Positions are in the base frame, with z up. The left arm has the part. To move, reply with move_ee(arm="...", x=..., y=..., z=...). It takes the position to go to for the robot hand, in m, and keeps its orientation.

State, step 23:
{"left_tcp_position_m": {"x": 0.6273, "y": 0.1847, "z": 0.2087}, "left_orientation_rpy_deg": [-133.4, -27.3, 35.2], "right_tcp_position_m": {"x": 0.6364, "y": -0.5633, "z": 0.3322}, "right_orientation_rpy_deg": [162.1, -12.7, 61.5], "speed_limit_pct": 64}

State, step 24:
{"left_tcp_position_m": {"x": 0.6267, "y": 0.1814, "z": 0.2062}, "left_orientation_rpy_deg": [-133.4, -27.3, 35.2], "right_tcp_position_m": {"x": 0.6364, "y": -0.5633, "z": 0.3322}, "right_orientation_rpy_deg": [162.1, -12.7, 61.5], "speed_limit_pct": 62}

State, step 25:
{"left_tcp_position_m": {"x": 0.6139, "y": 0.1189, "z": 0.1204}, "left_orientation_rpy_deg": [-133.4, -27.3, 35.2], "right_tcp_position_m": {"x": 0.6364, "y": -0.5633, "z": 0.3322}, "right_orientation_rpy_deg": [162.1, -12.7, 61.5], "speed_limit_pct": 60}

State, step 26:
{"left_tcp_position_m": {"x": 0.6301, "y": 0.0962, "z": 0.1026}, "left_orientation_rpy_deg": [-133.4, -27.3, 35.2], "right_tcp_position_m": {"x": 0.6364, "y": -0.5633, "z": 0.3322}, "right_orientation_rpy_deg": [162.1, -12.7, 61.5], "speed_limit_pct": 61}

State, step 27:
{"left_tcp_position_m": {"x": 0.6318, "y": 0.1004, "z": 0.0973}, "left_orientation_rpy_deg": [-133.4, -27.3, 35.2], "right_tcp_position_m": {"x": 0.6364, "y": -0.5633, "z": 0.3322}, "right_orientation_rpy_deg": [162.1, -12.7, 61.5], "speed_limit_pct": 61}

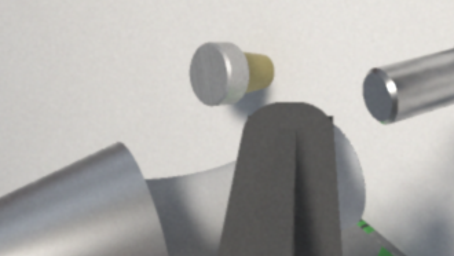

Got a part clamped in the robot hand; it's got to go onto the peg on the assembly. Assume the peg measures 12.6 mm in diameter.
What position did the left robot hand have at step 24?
{"x": 0.6267, "y": 0.1814, "z": 0.2062}

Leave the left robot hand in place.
move_ee(arm="left", x=0.6318, y=0.1004, z=0.0973)
